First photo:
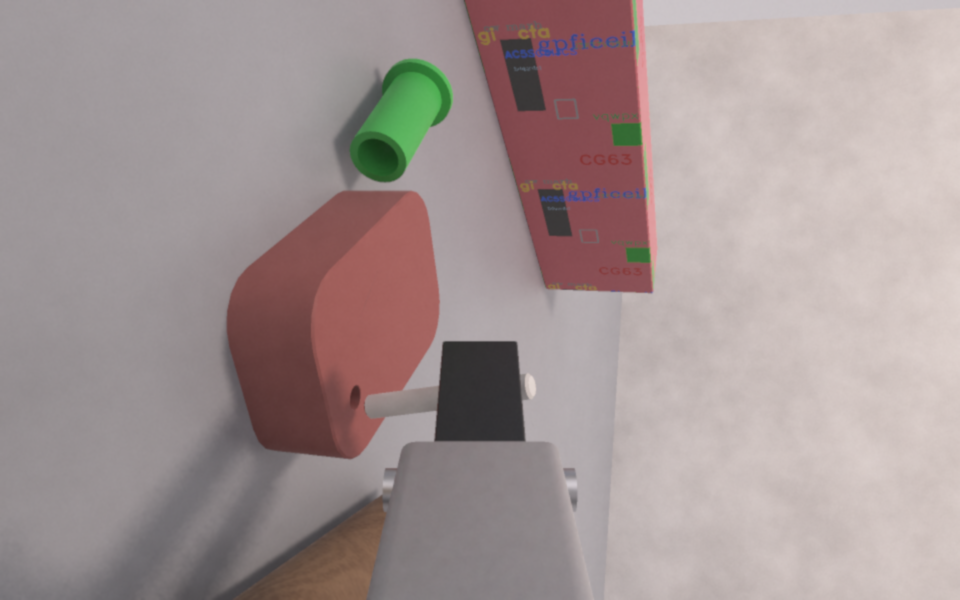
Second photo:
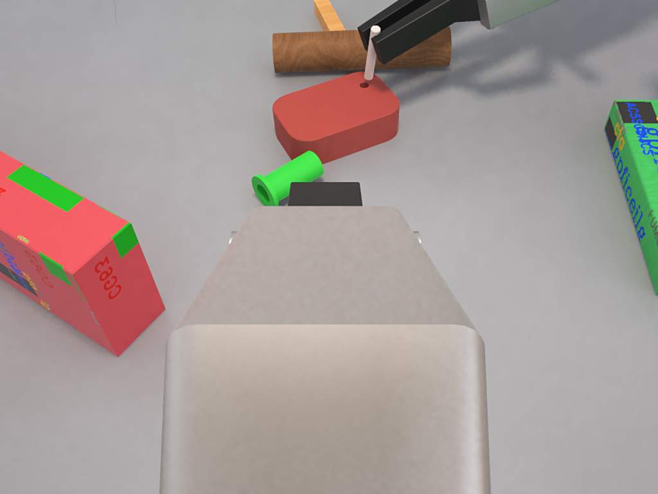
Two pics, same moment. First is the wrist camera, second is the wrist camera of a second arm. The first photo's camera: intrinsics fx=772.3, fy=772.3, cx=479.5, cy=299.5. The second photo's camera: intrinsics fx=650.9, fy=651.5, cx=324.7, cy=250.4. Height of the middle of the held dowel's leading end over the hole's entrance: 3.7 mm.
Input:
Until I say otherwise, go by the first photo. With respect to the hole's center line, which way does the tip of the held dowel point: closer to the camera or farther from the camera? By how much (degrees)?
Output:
farther, 8 degrees

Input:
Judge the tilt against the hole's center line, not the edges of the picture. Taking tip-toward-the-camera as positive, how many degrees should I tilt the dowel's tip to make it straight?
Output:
8 degrees

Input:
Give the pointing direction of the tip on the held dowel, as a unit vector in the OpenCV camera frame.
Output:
[-0.91, 0.16, 0.37]

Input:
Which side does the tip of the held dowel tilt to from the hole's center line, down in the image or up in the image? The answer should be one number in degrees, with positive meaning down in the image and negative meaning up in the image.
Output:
11

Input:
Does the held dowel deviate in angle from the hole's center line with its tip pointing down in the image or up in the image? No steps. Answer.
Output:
down

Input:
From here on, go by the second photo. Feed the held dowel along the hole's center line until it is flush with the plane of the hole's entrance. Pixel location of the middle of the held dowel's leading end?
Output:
(368, 83)

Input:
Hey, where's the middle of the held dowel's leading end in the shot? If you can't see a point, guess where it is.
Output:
(368, 77)

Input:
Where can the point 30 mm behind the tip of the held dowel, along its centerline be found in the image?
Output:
(375, 32)

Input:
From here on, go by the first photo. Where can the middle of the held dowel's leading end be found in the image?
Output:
(368, 407)

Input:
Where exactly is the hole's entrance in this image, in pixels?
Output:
(355, 397)

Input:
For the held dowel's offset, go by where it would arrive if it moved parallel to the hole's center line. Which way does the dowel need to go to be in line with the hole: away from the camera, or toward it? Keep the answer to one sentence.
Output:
It needs to go away from the camera.

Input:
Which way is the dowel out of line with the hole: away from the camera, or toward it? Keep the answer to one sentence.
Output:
It is out of line toward the camera.

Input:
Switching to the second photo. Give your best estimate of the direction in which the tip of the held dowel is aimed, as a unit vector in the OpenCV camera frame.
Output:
[-0.05, 0.47, 0.88]

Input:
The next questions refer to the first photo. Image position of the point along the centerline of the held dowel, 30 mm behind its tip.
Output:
(518, 387)

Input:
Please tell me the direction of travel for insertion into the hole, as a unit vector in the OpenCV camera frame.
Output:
[-0.96, -0.04, 0.29]

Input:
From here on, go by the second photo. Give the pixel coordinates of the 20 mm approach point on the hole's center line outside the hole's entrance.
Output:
(364, 50)

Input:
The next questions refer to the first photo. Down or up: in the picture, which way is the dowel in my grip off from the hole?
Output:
down

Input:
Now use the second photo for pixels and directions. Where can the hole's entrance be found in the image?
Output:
(364, 85)

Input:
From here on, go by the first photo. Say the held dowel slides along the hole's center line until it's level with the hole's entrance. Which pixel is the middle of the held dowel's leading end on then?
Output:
(350, 405)

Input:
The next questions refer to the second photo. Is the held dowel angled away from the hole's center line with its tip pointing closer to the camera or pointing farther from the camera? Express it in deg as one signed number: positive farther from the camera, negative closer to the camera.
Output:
12
